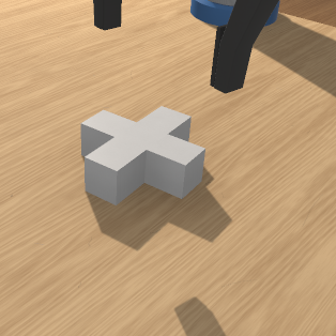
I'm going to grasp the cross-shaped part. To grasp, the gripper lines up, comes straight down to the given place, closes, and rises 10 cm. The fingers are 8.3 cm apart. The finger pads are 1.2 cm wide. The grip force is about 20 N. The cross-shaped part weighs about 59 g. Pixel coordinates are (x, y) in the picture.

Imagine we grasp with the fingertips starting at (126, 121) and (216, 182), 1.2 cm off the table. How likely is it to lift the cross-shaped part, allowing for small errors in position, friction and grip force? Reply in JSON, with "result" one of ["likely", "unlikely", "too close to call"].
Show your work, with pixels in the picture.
Way in: clear.
The fingers overlap it by 1.1 cm from their tips.
Width at the pads: 5.3 cm
Once gripped, the pads press on it about 15° from head-on.
Weight: about 59 g
Center of mass: (140, 151), 1.9 cm horizontally from the middle of where it's gripped
The pads can hold that.
Answer: {"result": "likely"}
